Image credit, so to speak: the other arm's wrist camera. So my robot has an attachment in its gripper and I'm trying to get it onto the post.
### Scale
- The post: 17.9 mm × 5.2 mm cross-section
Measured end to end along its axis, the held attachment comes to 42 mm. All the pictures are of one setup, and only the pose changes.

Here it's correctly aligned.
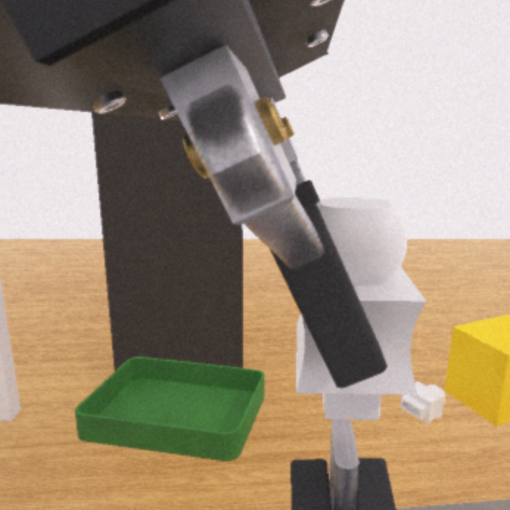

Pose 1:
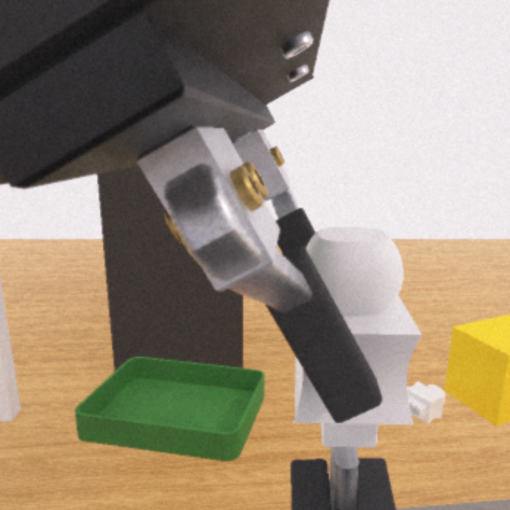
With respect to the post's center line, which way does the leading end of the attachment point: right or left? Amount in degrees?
0.0 degrees

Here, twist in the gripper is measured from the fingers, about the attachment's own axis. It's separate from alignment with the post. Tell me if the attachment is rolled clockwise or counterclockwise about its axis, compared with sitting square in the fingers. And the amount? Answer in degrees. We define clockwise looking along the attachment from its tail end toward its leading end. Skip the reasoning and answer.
0.0 degrees

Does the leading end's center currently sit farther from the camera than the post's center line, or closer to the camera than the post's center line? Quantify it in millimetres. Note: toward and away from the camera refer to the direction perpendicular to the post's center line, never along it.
0.1 mm closer

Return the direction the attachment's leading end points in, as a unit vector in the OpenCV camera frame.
[-0.01, 0.96, 0.27]

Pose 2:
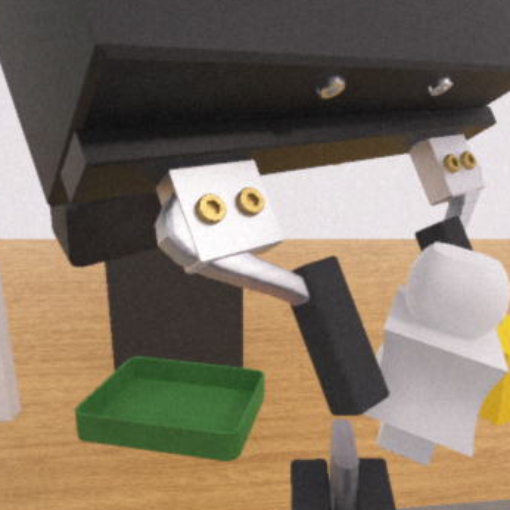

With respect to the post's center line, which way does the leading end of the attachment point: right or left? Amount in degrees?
12.8 degrees left

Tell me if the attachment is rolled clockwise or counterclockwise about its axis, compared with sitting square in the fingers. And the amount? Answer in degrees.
30.5 degrees counterclockwise

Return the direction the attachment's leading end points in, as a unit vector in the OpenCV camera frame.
[-0.23, 0.93, 0.29]
